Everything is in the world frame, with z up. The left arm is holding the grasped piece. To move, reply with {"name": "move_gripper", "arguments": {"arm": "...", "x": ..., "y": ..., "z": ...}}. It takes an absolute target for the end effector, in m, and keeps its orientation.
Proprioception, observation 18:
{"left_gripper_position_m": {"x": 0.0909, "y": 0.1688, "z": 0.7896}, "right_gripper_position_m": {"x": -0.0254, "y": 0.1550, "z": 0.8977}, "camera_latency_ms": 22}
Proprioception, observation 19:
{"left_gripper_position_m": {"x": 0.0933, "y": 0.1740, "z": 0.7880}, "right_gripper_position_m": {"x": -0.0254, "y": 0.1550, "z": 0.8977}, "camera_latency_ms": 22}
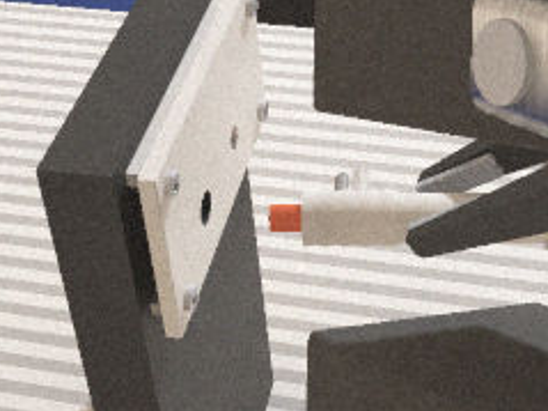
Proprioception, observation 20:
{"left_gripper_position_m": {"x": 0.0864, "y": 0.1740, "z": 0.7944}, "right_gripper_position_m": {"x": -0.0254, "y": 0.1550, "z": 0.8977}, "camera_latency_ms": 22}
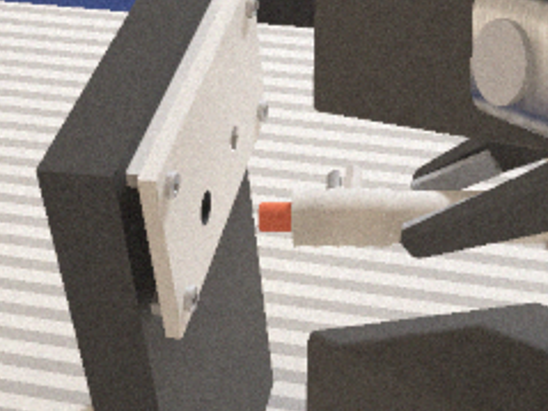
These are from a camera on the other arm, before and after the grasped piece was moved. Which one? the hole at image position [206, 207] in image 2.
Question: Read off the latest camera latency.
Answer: 22 ms
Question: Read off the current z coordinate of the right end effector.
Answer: 0.8977 m
